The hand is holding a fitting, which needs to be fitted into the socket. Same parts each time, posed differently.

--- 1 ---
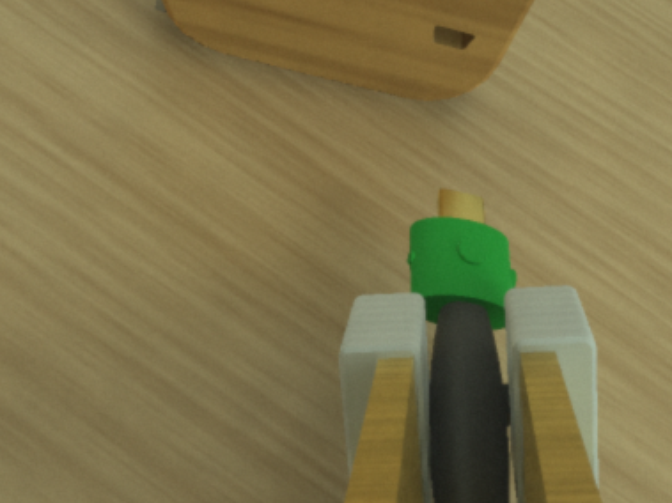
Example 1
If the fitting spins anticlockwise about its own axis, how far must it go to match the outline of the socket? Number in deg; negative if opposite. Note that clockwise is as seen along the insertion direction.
0.0
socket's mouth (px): (451, 38)

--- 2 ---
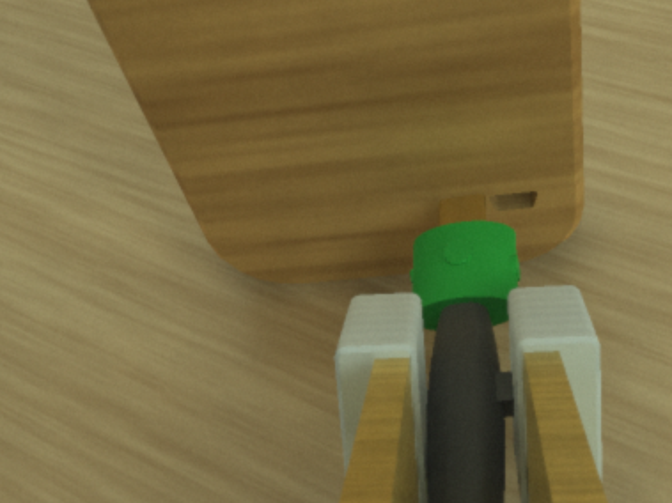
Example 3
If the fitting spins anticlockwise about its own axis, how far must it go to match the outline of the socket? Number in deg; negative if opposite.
-5.3
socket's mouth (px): (513, 201)
